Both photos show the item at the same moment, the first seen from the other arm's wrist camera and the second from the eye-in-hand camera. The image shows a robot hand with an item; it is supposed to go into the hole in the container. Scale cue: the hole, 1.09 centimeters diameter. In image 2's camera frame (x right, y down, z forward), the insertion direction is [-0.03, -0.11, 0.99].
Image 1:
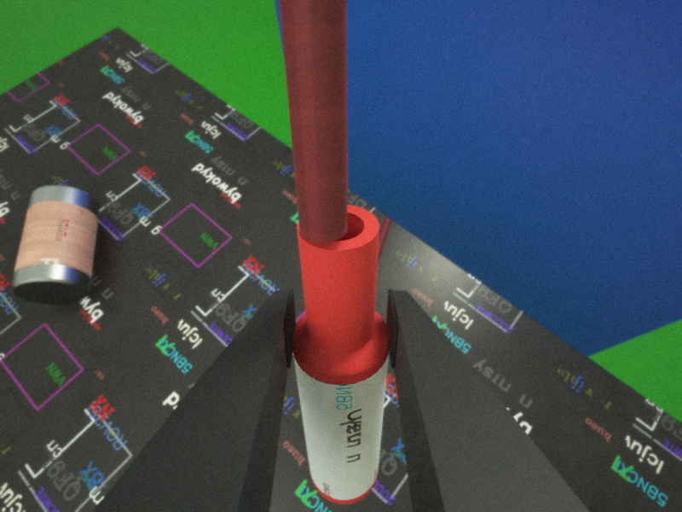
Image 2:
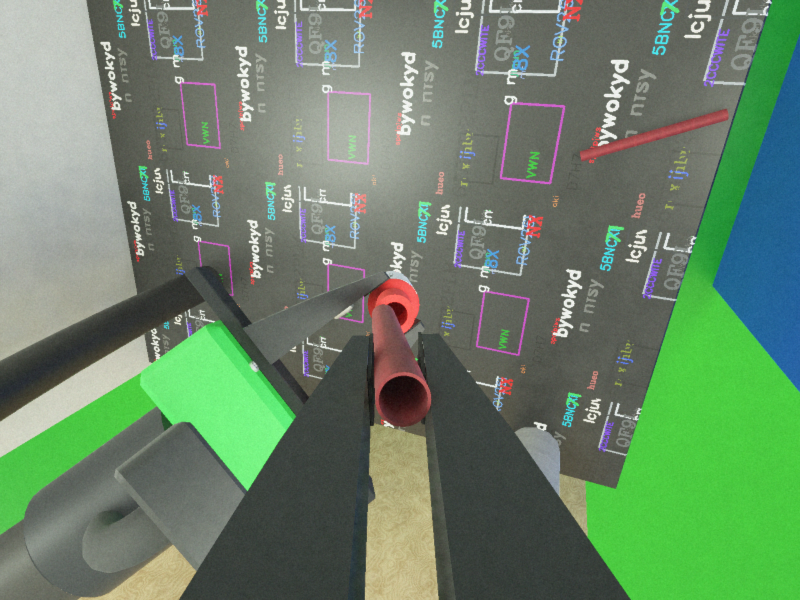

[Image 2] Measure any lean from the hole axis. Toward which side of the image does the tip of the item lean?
Left
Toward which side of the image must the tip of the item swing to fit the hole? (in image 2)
Right
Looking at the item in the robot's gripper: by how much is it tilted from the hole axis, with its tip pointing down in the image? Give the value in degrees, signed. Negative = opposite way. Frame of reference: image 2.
+1
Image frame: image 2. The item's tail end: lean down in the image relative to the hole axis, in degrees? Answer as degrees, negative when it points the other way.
-1
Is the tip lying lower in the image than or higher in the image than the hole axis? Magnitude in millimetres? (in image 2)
0.0 mm
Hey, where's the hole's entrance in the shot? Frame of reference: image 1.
(338, 225)
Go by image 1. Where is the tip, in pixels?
(323, 229)
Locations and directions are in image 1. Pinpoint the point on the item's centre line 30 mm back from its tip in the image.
(315, 61)
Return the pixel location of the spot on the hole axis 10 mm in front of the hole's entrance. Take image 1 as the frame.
(337, 181)
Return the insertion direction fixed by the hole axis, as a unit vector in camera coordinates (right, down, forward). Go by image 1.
[0.02, 0.79, 0.62]
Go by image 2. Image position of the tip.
(383, 315)
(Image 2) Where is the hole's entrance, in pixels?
(394, 314)
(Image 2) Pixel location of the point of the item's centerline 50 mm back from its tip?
(388, 335)
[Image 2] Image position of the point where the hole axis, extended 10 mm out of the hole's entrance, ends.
(395, 318)
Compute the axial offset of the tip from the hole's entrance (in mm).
1.8 mm
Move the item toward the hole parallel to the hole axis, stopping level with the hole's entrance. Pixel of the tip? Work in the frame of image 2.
(383, 314)
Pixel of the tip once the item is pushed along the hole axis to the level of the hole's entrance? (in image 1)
(323, 236)
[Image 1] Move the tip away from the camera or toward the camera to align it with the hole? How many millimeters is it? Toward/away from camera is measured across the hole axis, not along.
away, 3.8 mm
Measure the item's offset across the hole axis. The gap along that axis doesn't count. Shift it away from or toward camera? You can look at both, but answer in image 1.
Away
